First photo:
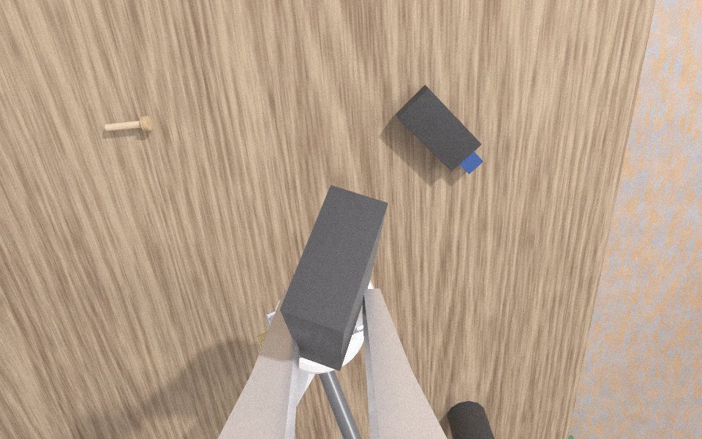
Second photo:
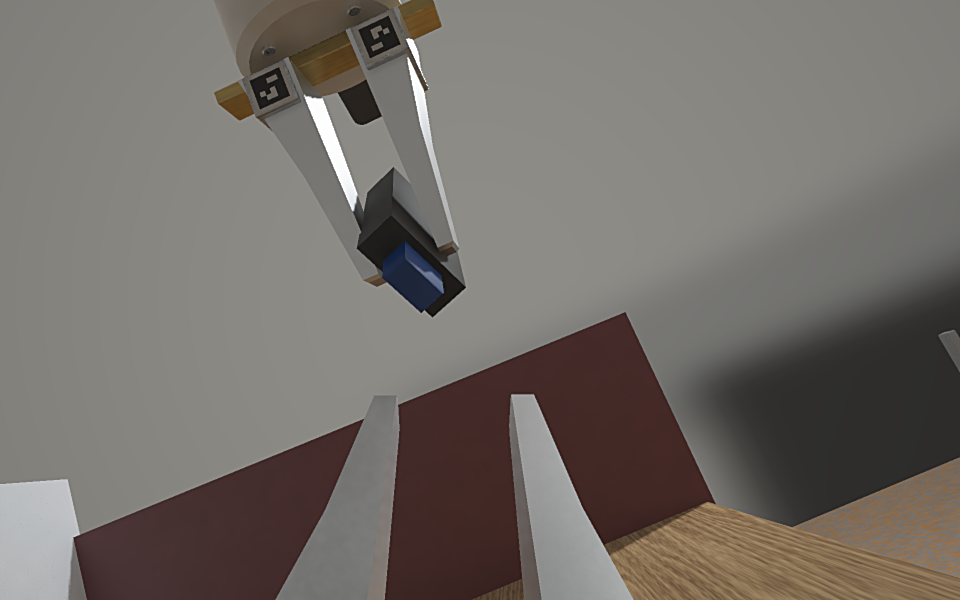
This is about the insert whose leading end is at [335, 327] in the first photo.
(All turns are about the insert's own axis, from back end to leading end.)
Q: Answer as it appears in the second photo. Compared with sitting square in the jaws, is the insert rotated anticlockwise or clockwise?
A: anticlockwise

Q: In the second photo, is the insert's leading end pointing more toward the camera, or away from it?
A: toward

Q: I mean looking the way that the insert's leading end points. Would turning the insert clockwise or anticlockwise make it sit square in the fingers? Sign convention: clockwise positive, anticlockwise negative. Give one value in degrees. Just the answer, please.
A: -20

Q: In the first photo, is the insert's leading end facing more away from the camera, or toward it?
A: away

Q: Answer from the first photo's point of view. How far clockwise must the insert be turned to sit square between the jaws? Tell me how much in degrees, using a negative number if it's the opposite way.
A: -20

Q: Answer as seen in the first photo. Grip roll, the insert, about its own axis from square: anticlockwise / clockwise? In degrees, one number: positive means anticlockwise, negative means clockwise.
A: -20
